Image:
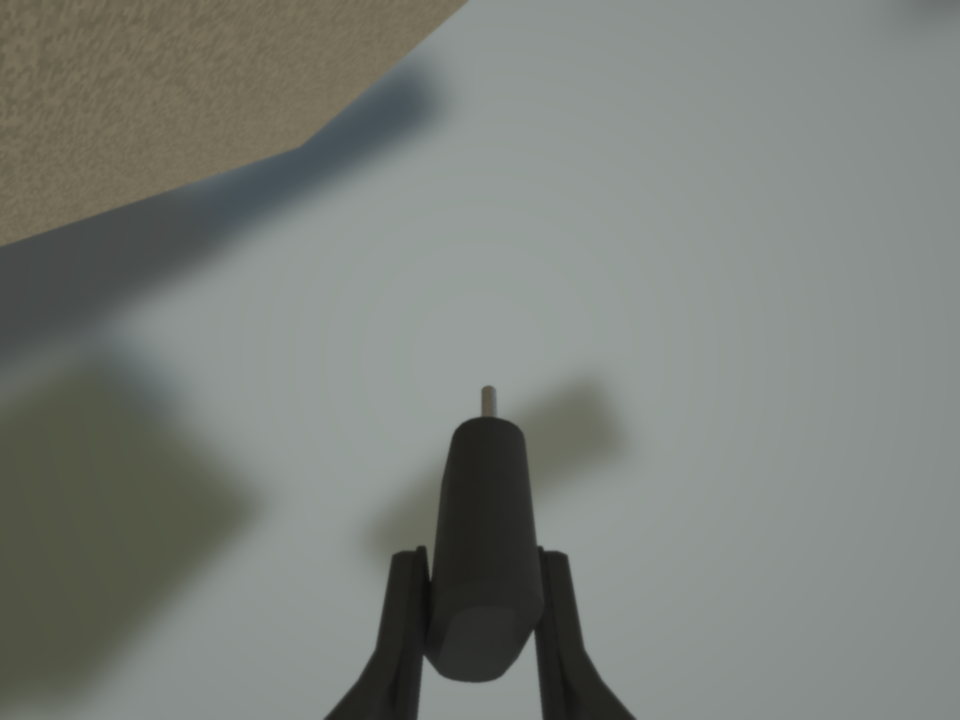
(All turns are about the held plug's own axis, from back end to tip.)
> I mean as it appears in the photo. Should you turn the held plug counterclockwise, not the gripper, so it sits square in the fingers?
Yes
